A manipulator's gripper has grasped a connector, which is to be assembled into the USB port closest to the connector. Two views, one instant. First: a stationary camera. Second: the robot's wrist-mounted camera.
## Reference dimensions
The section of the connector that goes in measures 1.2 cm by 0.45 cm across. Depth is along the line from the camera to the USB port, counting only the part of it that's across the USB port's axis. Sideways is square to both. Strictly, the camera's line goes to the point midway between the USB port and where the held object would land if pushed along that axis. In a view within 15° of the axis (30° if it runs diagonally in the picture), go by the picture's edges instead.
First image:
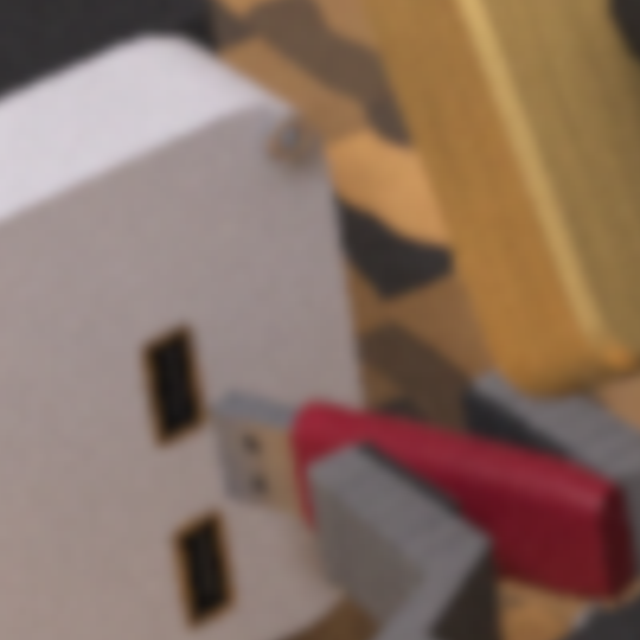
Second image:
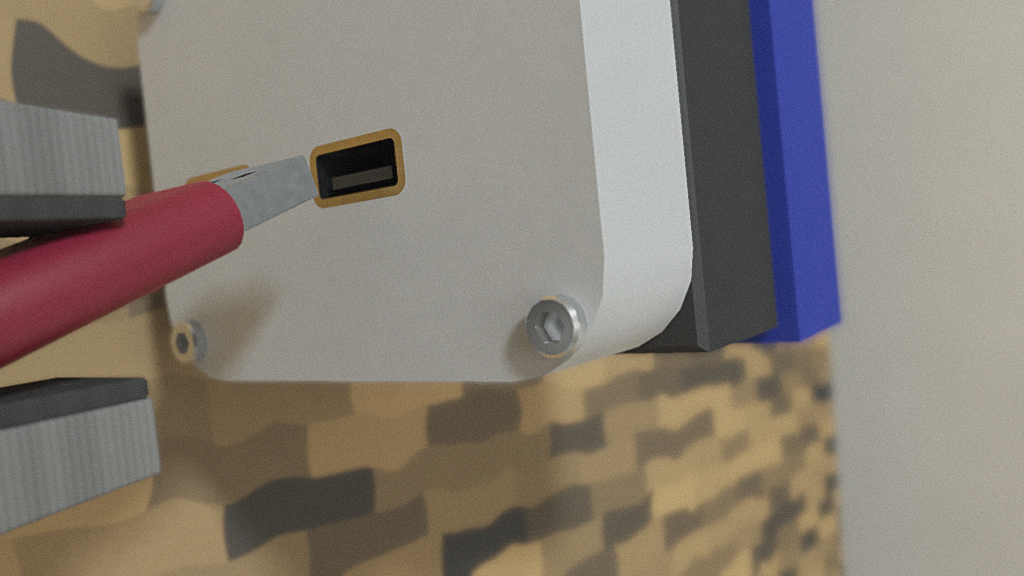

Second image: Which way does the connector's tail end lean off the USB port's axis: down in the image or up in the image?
Down
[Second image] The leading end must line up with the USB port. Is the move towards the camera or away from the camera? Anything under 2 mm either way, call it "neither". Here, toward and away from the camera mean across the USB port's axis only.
Towards
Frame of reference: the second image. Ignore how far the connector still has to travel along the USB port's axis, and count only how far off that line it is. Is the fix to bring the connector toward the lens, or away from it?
Toward the lens, 4.2 mm.
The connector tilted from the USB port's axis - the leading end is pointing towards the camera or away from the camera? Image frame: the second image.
Away
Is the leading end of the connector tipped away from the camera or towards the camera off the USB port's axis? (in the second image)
Away
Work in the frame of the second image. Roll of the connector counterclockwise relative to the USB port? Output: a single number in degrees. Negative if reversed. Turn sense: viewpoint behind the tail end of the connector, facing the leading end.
0
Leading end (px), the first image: [226, 443]
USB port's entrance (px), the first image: [173, 386]
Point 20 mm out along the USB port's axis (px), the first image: [275, 459]
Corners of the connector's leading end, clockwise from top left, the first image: [205, 408], [229, 388], [246, 477], [223, 498]
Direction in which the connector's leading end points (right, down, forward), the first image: [-0.85, -0.19, 0.49]
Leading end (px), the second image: [274, 183]
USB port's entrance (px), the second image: [355, 169]
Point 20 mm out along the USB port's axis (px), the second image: [197, 161]
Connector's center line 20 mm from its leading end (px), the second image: [117, 252]
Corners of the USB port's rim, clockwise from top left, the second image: [315, 155], [394, 136], [399, 185], [319, 200]
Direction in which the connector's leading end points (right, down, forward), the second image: [0.47, -0.41, 0.78]
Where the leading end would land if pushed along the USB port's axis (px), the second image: [329, 184]
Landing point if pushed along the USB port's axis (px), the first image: [187, 414]
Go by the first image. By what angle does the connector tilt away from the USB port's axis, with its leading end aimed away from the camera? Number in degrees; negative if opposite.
-10
